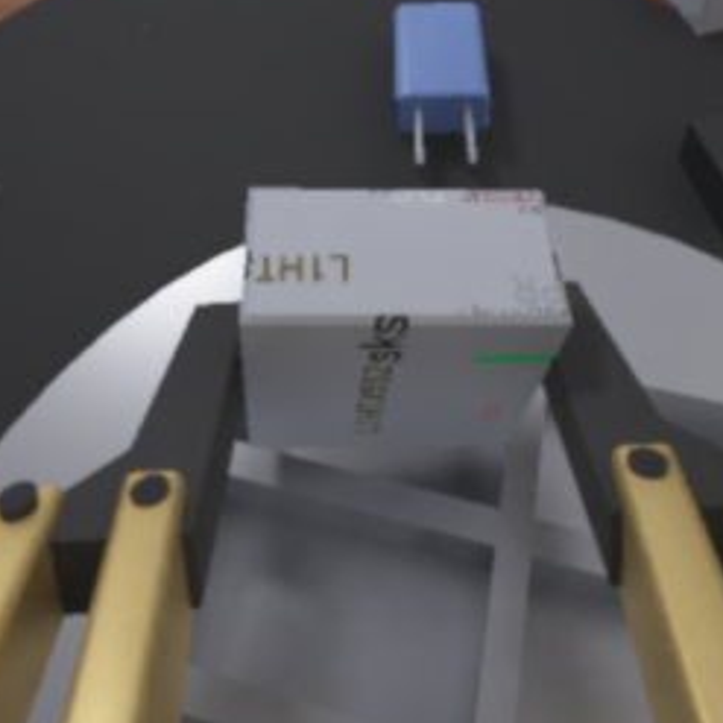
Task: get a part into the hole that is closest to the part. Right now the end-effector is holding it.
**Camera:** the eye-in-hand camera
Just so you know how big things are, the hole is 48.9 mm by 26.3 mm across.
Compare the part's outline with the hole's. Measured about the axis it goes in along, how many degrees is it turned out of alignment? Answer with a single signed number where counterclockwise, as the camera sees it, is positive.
+17 degrees

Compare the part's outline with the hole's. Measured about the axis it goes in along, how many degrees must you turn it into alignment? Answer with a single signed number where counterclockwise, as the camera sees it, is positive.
-17 degrees

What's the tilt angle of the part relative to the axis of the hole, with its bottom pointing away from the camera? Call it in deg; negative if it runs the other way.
2

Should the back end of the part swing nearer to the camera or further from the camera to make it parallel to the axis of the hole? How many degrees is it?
further, 2°

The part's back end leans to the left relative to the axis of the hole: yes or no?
no

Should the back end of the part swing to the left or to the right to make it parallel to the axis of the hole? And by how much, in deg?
left, 7°

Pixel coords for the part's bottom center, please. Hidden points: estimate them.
[376, 386]

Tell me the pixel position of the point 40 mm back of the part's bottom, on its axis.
[398, 272]

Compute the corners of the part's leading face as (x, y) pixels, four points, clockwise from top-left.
[261, 335], [483, 335], [499, 441], [256, 444]

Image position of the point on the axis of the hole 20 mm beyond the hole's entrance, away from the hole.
[369, 345]

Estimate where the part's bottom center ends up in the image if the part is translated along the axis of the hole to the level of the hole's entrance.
[377, 397]
